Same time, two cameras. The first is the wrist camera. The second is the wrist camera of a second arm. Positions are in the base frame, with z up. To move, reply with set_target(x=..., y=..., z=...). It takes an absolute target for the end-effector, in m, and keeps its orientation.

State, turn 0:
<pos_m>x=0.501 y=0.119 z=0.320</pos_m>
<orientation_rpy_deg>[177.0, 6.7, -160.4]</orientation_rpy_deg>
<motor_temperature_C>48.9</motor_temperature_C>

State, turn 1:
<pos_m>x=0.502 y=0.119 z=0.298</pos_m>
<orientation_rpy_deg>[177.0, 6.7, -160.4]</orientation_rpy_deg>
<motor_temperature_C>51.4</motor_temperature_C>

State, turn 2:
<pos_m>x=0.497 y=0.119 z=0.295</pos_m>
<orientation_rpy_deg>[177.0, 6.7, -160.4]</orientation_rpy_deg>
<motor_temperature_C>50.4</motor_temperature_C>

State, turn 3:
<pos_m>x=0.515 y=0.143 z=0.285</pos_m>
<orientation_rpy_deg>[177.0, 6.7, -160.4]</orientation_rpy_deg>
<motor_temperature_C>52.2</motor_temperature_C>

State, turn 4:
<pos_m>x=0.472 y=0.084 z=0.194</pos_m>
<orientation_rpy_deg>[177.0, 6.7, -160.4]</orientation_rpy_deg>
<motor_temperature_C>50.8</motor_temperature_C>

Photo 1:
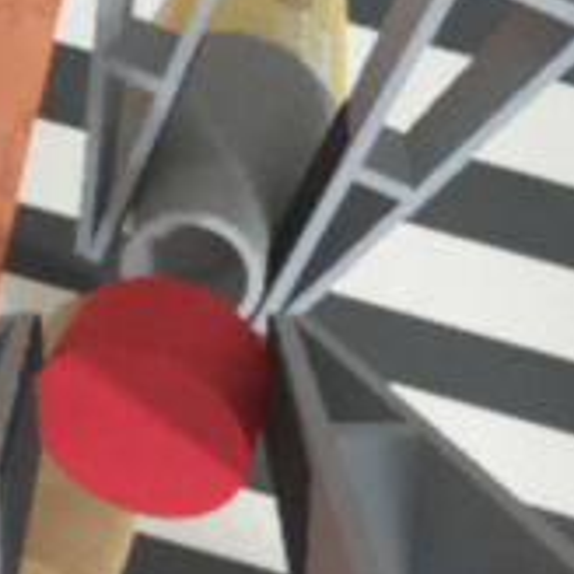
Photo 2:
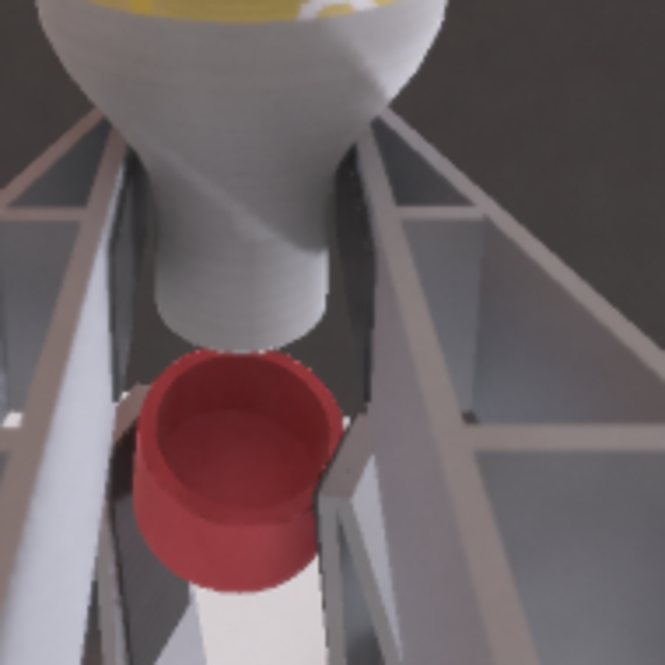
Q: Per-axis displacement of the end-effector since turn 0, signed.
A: x=-0.029 y=-0.035 z=-0.126
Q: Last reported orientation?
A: [177.0, 6.7, -160.4]
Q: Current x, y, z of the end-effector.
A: x=0.472 y=0.084 z=0.194
